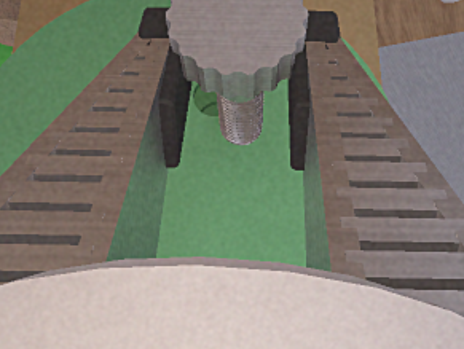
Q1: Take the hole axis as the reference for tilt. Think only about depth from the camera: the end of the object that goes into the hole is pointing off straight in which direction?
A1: Toward the camera

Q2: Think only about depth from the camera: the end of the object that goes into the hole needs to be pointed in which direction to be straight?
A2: Away from the camera

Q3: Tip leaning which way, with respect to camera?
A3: Toward the camera.

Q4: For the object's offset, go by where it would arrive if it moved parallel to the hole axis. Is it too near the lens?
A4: Yes

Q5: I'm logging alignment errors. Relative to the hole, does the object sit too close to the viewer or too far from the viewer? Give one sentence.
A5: It sits too close to the viewer.

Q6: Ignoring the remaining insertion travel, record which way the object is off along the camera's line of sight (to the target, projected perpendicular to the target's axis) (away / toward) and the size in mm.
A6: Toward, 9 mm

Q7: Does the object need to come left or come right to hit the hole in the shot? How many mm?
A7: Left, 5 mm
